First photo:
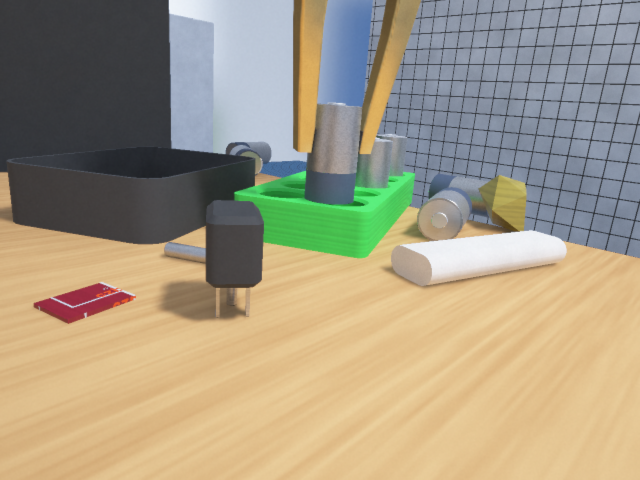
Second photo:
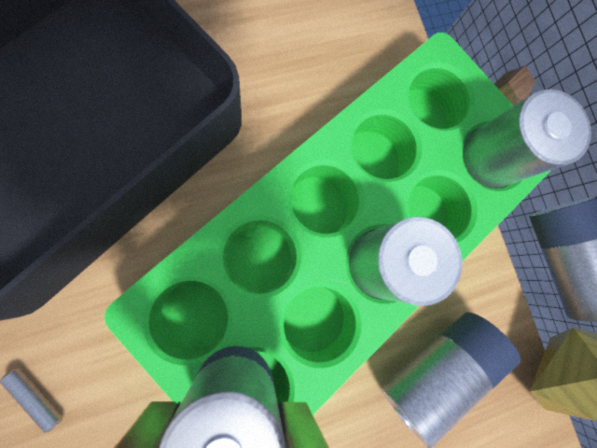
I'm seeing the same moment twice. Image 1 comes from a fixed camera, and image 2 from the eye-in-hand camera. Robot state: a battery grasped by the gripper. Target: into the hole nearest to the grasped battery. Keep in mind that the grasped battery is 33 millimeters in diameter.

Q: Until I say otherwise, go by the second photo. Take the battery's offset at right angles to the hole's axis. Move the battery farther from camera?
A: Yes
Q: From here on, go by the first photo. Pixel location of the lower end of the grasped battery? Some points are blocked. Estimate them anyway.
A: (328, 199)
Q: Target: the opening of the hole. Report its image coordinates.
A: (340, 200)
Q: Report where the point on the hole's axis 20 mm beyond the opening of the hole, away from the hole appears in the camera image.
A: (343, 170)
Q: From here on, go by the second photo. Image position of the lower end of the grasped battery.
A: (234, 385)
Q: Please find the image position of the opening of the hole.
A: (251, 392)
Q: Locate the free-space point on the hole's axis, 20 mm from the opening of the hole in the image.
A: (251, 410)
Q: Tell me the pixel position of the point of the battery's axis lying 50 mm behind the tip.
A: (225, 439)
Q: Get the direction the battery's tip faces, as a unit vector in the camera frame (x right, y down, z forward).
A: [-0.12, 0.13, 0.98]
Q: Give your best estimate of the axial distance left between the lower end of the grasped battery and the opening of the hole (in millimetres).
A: 0.2 mm
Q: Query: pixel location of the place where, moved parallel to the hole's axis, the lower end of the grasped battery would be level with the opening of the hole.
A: (234, 385)
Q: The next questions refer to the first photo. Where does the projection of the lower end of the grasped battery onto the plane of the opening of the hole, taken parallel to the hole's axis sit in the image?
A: (328, 199)
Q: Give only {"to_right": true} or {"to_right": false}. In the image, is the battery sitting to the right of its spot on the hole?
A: {"to_right": false}
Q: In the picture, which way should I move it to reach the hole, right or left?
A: right
